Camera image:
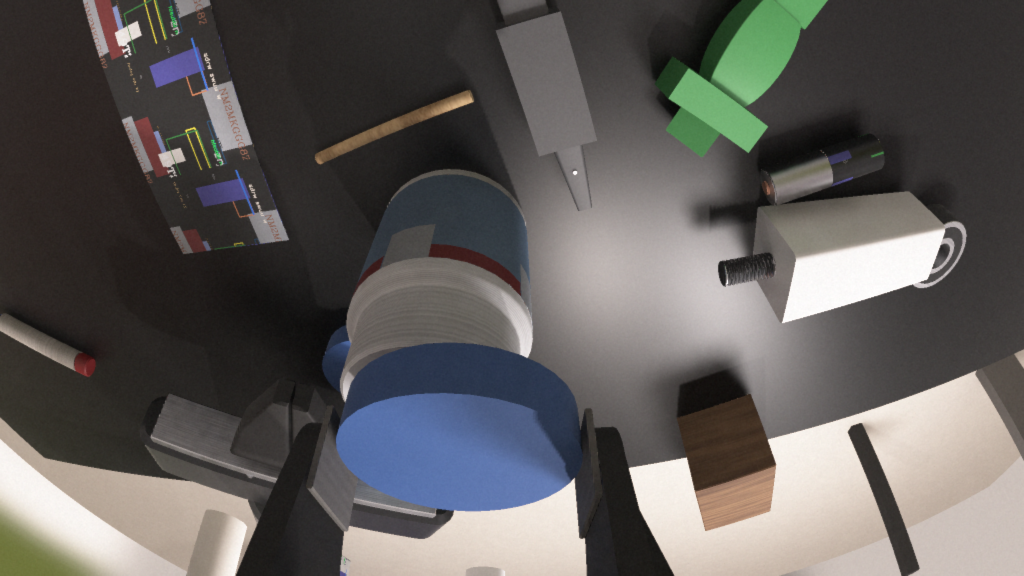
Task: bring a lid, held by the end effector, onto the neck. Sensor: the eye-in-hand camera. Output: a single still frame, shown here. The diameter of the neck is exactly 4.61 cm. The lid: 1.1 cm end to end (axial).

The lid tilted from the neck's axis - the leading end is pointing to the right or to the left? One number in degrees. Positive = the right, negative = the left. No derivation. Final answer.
0
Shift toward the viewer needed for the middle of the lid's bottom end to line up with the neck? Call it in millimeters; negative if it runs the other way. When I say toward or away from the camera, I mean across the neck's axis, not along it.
-12.2
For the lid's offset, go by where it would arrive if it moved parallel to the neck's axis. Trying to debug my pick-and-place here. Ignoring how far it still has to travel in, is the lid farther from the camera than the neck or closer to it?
Closer
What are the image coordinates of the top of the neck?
[429, 405]
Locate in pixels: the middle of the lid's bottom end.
[461, 419]
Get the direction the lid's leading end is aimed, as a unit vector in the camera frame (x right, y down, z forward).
[0.01, -0.65, 0.76]
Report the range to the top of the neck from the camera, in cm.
11.9 cm
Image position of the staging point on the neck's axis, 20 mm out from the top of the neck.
[420, 476]
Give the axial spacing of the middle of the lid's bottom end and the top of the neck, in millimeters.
11.0
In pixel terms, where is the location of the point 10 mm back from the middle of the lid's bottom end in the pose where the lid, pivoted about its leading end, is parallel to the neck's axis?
[458, 459]
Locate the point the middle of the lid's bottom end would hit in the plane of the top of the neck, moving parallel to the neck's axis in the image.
[464, 379]
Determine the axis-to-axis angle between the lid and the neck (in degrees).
0
